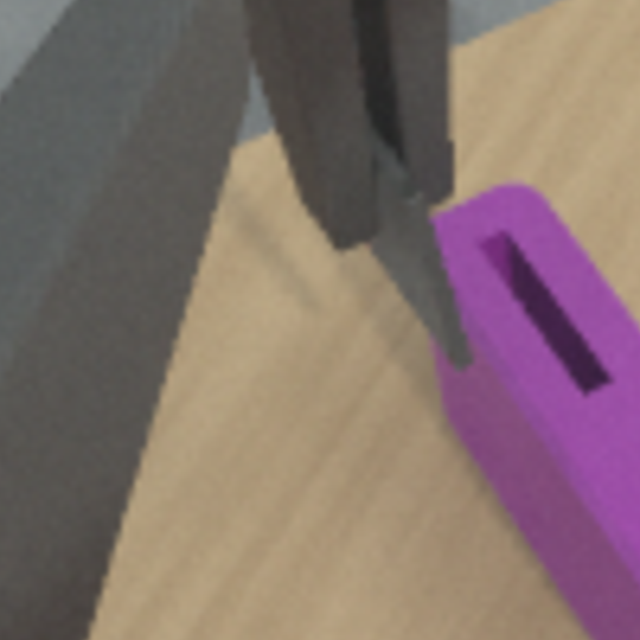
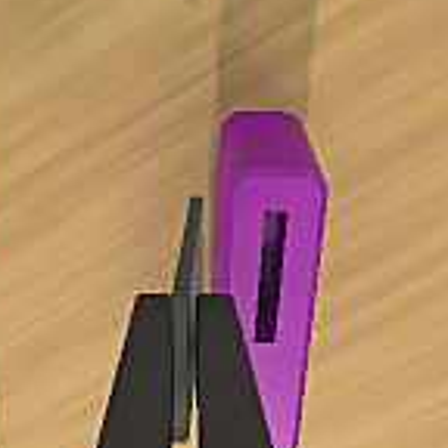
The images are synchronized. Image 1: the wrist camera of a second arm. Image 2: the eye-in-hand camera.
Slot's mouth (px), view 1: (543, 310)
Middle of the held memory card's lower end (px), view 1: (412, 295)
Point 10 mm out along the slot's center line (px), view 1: (536, 255)
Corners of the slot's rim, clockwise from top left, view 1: (476, 242), (505, 228), (614, 380), (584, 396)
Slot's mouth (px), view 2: (270, 279)
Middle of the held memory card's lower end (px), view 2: (196, 263)
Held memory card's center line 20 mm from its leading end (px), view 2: (187, 326)
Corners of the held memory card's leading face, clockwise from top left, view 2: (190, 196), (204, 196), (202, 326), (190, 325)
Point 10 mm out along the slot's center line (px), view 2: (275, 306)
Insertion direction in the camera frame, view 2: [0.00, -0.46, 0.89]
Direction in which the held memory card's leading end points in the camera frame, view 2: [0.08, -0.49, 0.87]
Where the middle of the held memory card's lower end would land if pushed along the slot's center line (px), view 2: (196, 248)
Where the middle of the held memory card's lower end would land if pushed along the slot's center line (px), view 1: (419, 327)
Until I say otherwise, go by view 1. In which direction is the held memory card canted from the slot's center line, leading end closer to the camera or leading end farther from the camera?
Farther
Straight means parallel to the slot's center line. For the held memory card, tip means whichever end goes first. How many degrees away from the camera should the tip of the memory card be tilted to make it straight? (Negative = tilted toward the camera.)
-3°
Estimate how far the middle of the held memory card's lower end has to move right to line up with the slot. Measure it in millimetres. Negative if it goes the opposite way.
+14
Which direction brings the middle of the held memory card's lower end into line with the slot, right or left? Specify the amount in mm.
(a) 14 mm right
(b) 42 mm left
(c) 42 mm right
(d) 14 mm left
a
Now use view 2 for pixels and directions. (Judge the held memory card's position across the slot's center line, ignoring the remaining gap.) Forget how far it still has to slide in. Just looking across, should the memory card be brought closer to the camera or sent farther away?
farther away
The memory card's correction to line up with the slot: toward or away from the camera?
Away
